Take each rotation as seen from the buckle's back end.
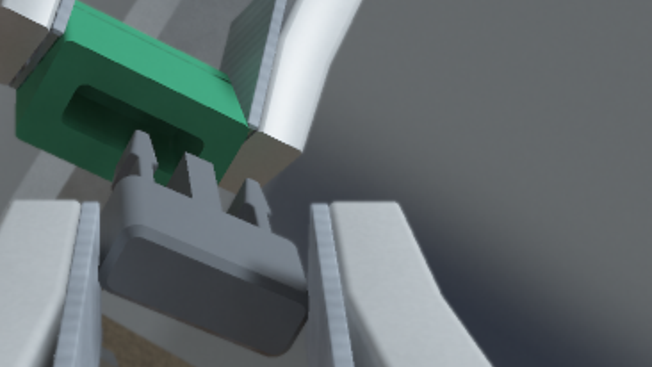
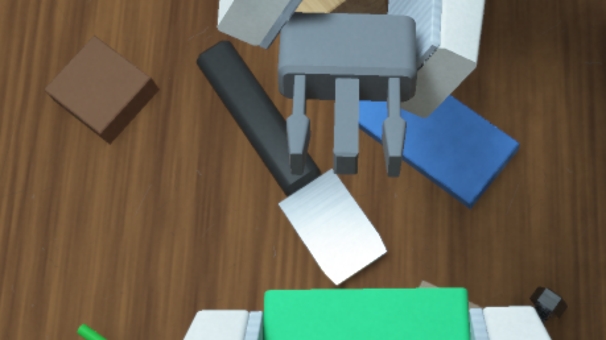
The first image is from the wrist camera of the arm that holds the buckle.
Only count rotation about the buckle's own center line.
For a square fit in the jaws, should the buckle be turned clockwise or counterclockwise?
Counterclockwise

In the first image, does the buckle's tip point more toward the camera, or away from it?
Away

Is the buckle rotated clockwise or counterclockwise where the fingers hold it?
Clockwise
